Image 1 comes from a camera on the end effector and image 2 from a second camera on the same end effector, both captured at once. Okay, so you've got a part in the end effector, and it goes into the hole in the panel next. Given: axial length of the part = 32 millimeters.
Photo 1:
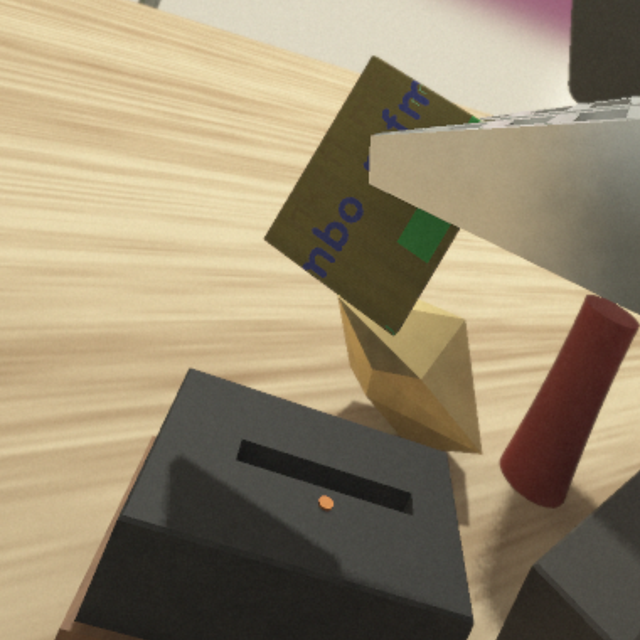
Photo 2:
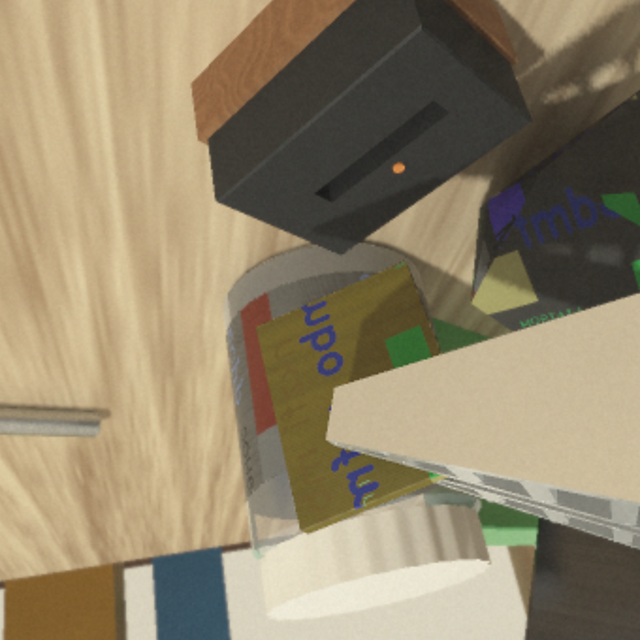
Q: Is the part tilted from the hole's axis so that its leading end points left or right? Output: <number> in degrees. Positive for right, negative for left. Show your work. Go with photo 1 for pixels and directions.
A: Leading end at (328, 285)
30 mm back along its center line: (434, 108)
If it were straight, that would be at (411, 97)
The difference has a component of 25.1 px right
At about 6.99 px/mm, that's 25.1 / 6.99 = 3.6 mm
Its tail end leans asin(3.6 / 30) = 7° that way, so its leading end points left
So: -7
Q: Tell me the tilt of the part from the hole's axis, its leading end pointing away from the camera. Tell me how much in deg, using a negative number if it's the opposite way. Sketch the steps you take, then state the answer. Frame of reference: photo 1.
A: If it were straight, the part would be seen about 65° from end-on
It's seen about 69° from end-on
Its tail end leans 69 - 65 = 4° away from the camera, so its leading end points toward the camera
So: -4
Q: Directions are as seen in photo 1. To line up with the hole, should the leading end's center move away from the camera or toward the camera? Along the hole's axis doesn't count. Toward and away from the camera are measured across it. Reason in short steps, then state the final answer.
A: Photo 1: leading end at (328, 285), hole at (327, 477)
Photo 2: leading end at (332, 297), hole at (378, 155)
Let g be the gap along the axis, d the offset away from photo 1's camera, and s the offset to the right in photo 1
s ≈ -11.0 mm
In photo 1 it looks 20.9 mm out along the axis: 0.8 g + 0.6 d + 0.04 s = 20.9
In photo 2 it looks 17.8 mm out along the axis: 0.77 g - 0.6 d - 0.24 s = 17.8
Solving: g = 23.2 mm, d = 4.6 mm
So: toward
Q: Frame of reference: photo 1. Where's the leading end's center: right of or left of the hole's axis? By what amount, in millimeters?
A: left, 11.0 mm
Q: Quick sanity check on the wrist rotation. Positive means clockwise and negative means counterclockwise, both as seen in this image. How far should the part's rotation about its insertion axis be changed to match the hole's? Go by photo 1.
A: -24°
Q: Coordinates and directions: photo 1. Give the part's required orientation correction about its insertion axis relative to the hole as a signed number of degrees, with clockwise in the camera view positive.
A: -24°
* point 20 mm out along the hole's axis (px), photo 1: (383, 352)
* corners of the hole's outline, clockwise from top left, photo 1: (241, 438), (411, 493), (413, 516), (235, 460)
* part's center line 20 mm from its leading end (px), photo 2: (366, 414)
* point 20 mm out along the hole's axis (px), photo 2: (406, 258)
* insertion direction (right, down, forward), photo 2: [-0.22, -0.87, 0.44]
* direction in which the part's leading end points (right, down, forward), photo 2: [-0.28, -0.80, 0.53]
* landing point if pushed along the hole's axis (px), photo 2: (307, 173)
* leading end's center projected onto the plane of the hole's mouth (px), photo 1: (267, 424)
